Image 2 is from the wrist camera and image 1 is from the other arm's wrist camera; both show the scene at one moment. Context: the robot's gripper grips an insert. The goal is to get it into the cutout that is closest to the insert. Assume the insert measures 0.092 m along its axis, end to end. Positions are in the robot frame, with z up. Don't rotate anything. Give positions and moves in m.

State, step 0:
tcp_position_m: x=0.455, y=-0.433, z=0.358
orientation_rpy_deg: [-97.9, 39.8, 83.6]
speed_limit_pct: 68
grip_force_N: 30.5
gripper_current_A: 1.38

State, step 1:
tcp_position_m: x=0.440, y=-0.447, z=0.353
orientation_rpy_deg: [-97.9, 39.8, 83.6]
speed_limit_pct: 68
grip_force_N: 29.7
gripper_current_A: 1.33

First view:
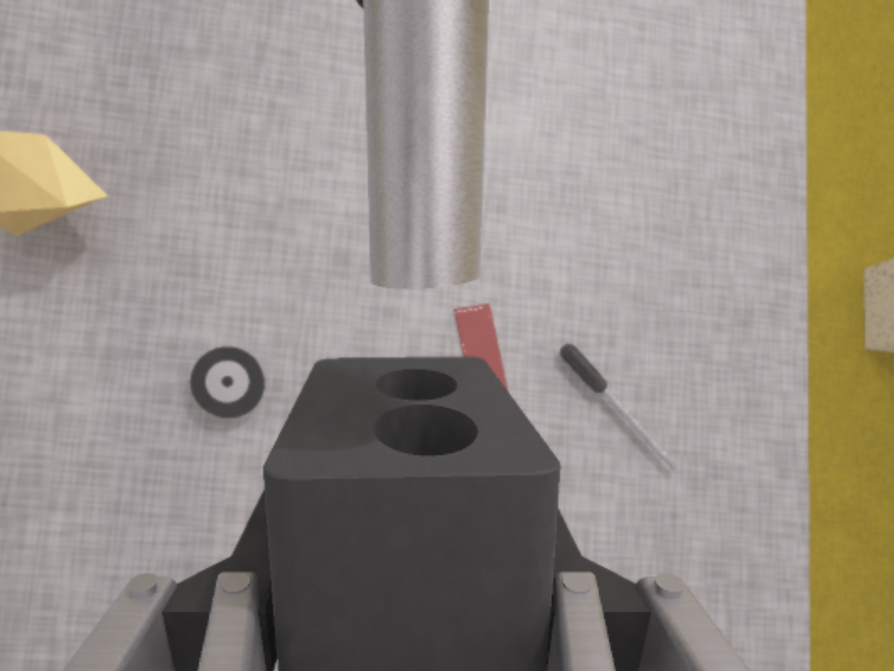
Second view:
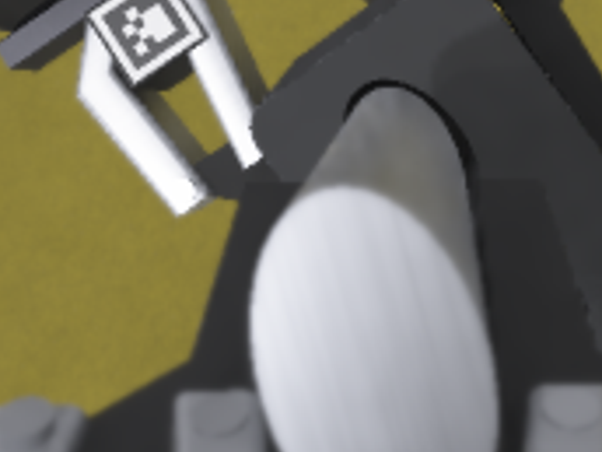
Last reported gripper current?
1.33 A
